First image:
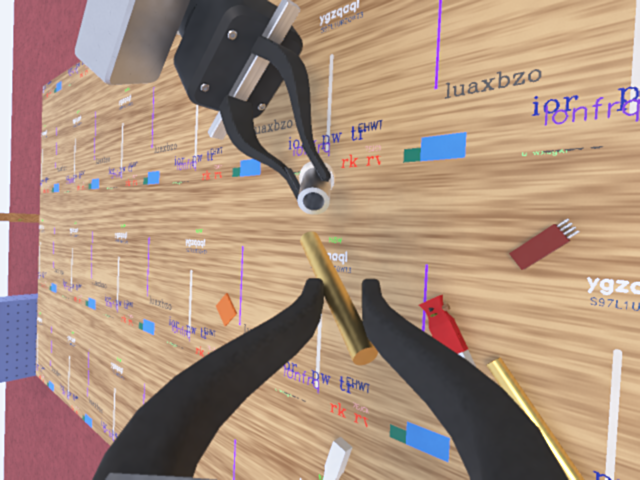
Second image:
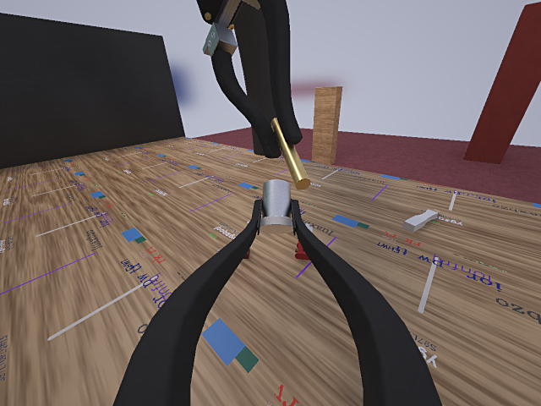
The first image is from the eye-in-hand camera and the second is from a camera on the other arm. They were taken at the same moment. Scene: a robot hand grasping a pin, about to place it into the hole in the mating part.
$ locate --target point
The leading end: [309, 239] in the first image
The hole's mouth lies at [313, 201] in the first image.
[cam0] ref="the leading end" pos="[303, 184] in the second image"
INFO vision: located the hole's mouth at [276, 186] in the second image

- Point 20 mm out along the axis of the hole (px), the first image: [309, 226]
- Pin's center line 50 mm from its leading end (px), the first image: [345, 314]
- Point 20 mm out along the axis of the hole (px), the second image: [276, 155]
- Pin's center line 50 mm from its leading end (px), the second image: [282, 137]
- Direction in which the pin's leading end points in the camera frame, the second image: [0.20, 0.75, -0.63]
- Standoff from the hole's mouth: 5.8 mm
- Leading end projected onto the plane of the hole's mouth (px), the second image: [303, 193]
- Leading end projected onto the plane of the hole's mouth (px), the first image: [310, 232]
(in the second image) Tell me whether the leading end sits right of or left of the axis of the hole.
Right
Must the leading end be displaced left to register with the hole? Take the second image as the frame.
Yes
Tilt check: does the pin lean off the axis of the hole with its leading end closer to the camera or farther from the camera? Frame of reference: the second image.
Closer
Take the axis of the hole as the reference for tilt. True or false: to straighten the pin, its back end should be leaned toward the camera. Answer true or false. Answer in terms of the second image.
true
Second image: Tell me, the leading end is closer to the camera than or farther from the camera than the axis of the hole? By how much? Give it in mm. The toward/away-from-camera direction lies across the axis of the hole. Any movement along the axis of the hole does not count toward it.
Farther, 10.3 mm
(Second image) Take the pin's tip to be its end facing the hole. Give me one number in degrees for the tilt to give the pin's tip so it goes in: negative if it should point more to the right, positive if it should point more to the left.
+14°
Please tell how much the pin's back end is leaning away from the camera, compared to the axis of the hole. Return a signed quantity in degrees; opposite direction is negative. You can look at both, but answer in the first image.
-4
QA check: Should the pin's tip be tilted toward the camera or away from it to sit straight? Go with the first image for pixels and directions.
The tip should be tilted 4° toward the camera.
